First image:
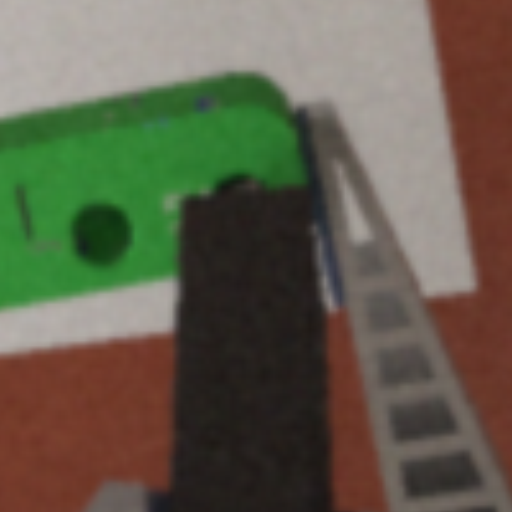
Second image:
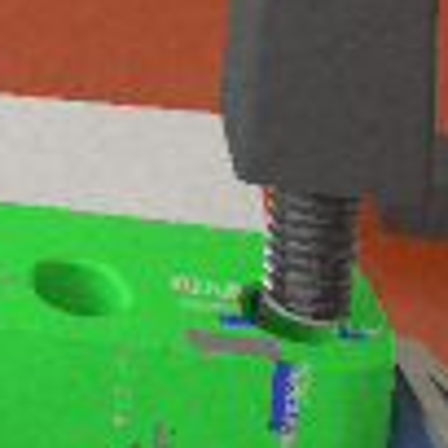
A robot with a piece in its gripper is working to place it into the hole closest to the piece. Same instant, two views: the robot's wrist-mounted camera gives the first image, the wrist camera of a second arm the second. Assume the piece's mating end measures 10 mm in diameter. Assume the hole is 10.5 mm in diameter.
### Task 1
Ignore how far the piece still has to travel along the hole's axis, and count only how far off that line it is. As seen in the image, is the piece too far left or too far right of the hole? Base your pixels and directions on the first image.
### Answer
Too far right
